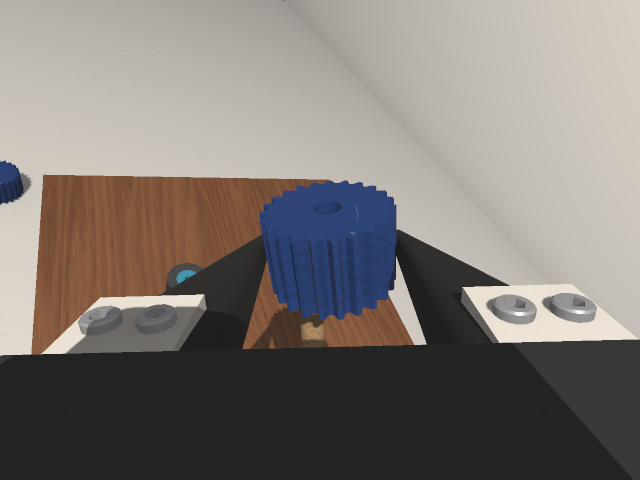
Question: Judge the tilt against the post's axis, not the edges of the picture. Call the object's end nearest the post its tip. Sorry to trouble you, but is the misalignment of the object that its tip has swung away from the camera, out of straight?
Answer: Yes
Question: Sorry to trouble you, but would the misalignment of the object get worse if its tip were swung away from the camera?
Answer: Yes
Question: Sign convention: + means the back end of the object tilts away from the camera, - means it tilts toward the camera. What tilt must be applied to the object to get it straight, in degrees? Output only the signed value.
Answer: +9.4
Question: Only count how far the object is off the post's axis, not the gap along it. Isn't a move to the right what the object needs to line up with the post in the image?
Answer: No
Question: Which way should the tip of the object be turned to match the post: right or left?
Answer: Left
